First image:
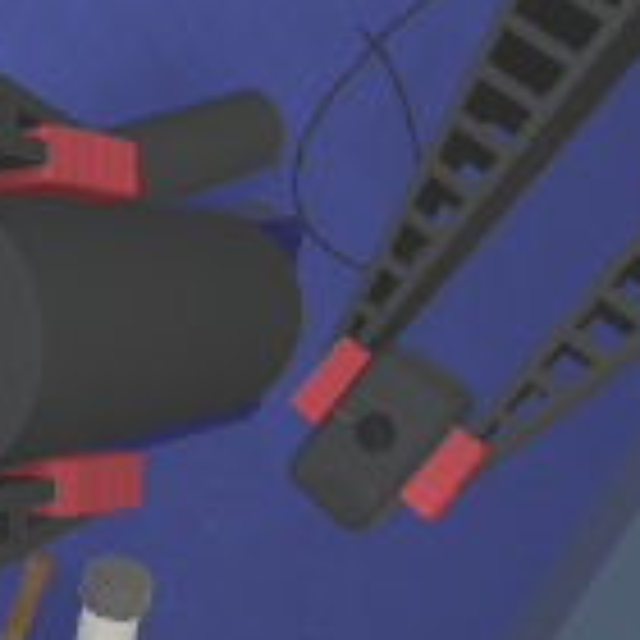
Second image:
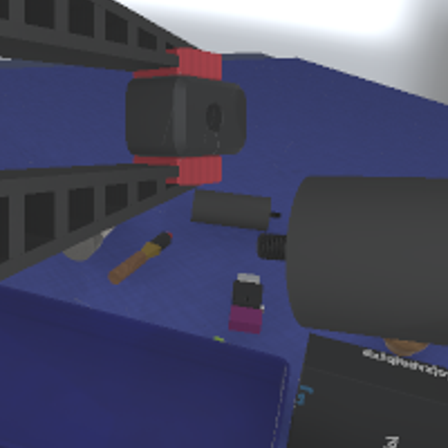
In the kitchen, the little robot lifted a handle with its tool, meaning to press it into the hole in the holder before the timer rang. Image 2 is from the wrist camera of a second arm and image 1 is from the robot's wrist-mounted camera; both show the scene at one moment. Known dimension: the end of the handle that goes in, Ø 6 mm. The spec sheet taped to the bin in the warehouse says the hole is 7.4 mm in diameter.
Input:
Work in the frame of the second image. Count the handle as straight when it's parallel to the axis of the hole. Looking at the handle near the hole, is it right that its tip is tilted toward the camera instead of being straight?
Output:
Yes
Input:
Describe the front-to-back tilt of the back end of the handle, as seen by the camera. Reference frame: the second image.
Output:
Leaning away from the camera
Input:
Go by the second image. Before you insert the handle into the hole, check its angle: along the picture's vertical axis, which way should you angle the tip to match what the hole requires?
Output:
Up
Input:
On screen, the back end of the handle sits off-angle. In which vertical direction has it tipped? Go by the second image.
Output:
Up
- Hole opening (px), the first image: (374, 432)
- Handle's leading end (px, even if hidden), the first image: (238, 309)
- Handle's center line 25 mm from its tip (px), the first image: (173, 314)
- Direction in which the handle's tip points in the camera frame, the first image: [0.44, -0.11, 0.89]
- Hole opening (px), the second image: (214, 117)
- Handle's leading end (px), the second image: (261, 245)
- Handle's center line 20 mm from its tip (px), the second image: (348, 252)
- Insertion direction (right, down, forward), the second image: [-0.88, 0.00, 0.48]
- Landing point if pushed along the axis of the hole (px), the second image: (204, 239)
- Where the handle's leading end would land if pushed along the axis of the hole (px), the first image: (269, 311)
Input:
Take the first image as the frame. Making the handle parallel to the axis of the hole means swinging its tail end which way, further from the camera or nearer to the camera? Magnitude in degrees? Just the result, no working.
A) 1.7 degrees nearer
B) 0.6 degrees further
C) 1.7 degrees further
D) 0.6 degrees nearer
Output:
A
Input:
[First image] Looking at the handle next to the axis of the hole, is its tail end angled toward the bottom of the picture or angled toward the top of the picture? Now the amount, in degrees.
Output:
3.8 degrees down
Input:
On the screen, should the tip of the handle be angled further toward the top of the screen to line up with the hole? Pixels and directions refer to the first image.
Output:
No
